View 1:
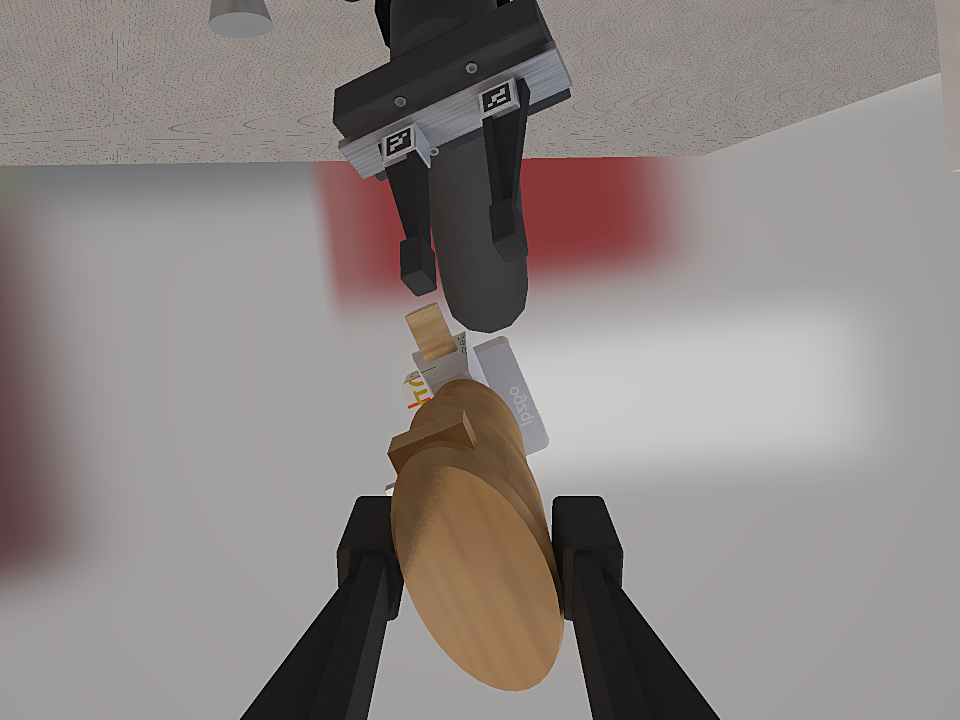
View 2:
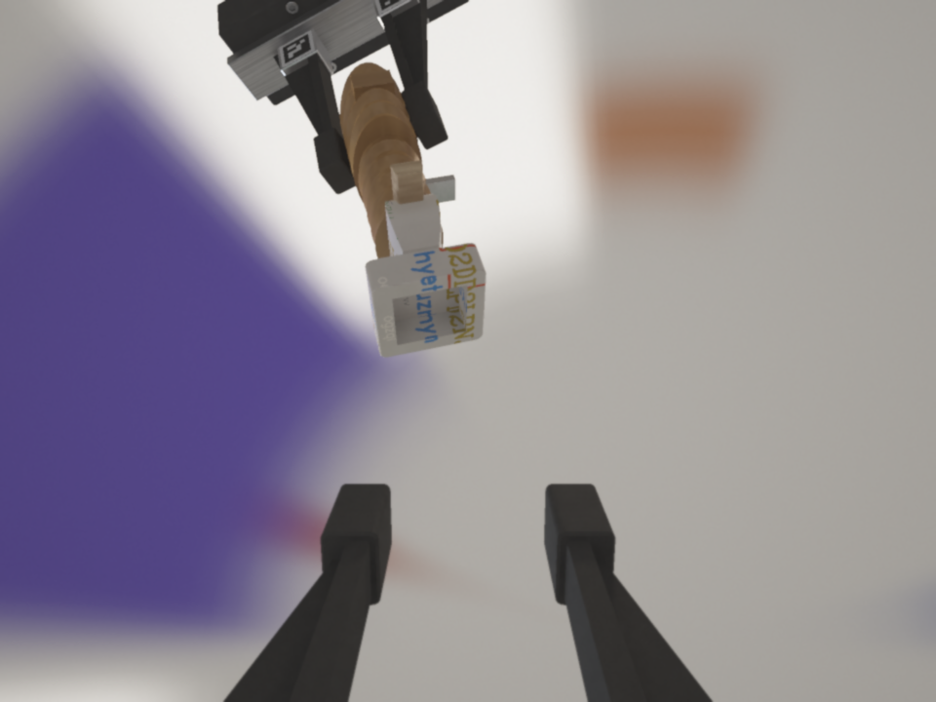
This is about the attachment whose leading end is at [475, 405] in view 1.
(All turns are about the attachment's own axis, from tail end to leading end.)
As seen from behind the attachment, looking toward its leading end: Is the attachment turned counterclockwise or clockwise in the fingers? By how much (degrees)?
counterclockwise, 23°
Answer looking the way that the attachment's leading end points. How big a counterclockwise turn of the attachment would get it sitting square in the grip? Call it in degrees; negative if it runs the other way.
-23
